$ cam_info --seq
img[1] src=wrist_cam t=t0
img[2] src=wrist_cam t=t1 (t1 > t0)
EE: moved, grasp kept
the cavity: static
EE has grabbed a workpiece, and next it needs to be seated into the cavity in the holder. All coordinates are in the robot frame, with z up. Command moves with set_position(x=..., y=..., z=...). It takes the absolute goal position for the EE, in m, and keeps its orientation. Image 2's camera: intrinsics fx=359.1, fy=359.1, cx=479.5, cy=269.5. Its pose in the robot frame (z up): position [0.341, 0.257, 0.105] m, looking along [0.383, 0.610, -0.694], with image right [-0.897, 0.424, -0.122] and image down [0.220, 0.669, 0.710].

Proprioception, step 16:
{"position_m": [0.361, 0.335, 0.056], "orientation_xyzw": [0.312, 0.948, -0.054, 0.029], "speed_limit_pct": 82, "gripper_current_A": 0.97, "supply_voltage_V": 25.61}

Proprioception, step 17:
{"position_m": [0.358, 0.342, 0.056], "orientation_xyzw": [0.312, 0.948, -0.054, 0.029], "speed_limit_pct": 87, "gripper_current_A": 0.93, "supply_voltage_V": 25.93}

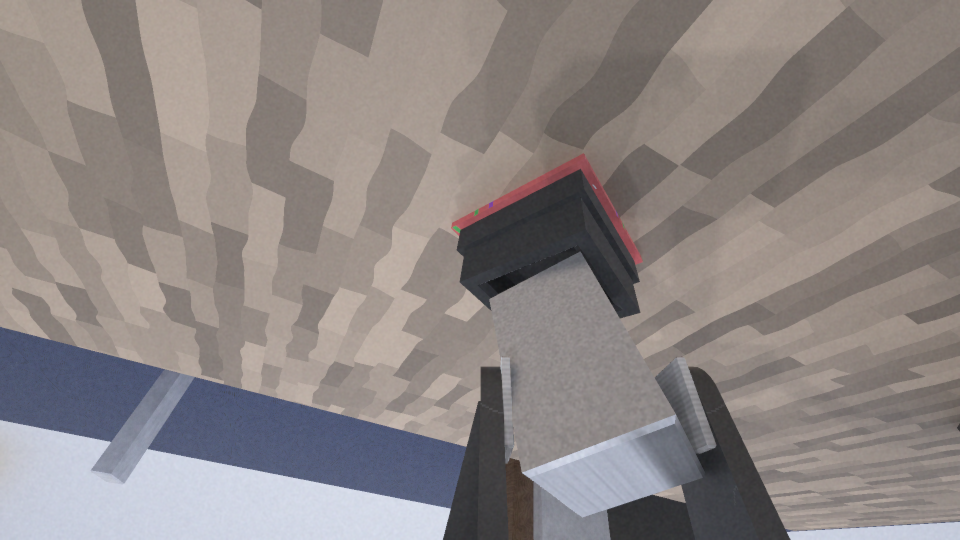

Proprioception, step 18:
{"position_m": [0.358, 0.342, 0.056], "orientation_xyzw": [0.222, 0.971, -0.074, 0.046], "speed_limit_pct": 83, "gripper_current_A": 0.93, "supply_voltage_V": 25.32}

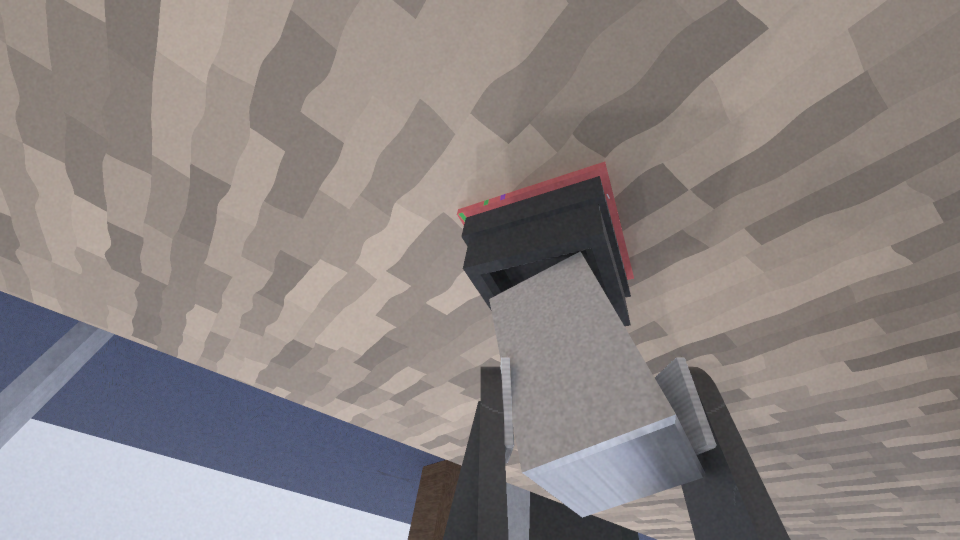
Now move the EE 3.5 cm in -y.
set_position(x=0.358, y=0.307, z=0.056)
